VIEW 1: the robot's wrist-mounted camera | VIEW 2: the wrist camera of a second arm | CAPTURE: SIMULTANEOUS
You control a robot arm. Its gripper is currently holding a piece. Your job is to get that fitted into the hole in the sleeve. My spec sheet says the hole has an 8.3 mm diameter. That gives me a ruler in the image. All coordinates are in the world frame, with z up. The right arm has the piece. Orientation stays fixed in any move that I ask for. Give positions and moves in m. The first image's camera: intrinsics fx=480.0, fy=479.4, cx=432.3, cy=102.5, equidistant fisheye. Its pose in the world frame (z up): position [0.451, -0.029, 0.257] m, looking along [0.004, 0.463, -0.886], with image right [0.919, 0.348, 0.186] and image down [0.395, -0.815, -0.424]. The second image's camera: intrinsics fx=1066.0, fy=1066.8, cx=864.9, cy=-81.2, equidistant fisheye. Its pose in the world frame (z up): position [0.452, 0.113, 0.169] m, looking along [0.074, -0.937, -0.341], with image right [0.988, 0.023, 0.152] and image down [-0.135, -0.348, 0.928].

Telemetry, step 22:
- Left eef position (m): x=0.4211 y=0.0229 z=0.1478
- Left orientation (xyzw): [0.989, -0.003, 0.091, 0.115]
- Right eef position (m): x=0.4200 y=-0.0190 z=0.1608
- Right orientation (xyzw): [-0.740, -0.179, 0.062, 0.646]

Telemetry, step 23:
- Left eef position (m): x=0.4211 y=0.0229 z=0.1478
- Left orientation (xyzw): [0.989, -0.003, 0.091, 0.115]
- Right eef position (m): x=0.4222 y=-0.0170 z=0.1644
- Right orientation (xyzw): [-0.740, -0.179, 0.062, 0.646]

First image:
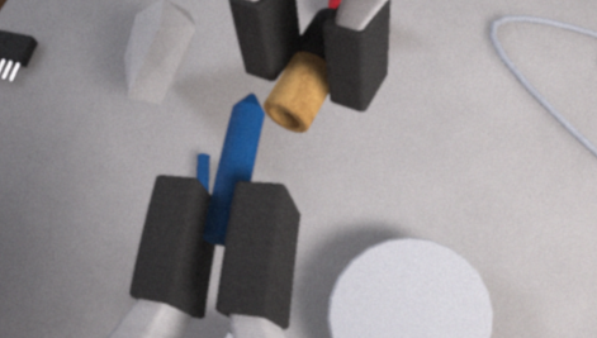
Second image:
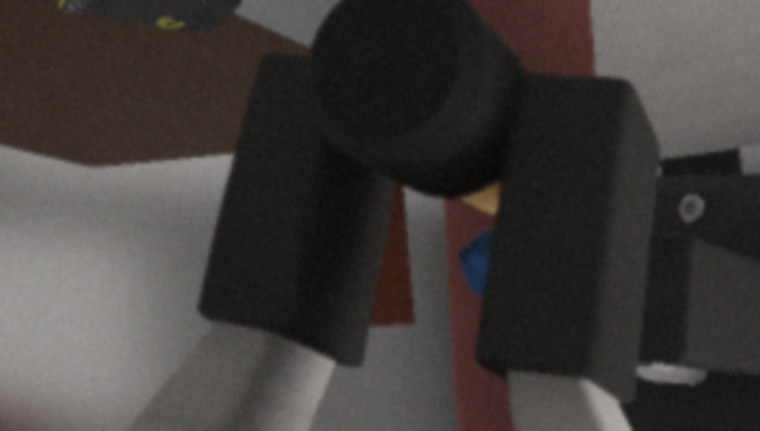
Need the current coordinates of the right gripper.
x=0.4222 y=-0.0170 z=0.1644
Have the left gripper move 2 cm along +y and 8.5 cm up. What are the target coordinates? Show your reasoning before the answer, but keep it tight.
Now at x=0.4211 y=0.0229 z=0.1478
Move by x=0.0000 y=0.0200 z=0.0850
x: 0.4211 + 0.0000 = 0.4211
y: 0.0229 + 0.0200 = 0.0429
z: 0.1478 + 0.0850 = 0.2328
Answer: x=0.4211 y=0.0429 z=0.2328
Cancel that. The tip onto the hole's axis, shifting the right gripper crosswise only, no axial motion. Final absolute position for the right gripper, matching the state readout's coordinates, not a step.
x=0.4287 y=-0.0178 z=0.1550
